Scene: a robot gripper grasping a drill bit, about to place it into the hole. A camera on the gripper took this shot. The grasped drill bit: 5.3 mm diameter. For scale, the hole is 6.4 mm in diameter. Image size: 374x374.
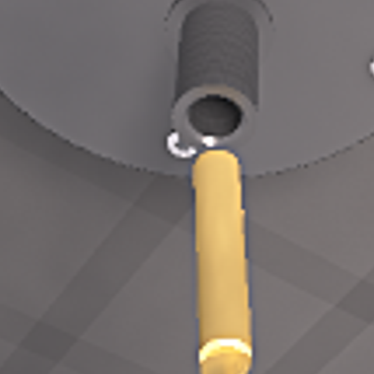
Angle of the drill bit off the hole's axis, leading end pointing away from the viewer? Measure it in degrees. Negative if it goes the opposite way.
1

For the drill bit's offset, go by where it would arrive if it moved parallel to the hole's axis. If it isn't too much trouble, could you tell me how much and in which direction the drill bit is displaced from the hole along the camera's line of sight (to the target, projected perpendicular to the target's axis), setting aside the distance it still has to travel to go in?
2.2 mm away from the camera

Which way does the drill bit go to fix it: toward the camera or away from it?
Toward the camera, 2.2 mm.

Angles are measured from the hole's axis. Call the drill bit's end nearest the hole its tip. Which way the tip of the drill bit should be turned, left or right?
It should be turned to the right.

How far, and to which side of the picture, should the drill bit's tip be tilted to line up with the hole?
3° to the right
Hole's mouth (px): (214, 120)
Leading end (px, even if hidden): (216, 164)
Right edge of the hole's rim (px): (241, 121)
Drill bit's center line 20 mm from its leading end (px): (222, 279)
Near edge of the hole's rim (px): (215, 98)
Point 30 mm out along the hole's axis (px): (205, 292)
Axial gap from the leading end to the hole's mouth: 5.9 mm
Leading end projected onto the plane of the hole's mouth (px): (218, 135)
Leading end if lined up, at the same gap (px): (213, 149)
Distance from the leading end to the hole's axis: 2.3 mm
